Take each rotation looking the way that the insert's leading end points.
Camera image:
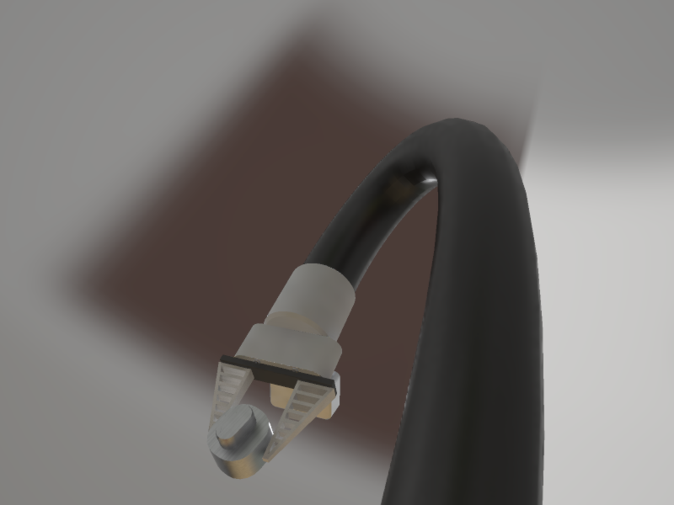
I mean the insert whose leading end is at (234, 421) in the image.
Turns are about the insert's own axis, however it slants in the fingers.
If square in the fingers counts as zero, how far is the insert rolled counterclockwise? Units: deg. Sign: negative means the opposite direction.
16.8
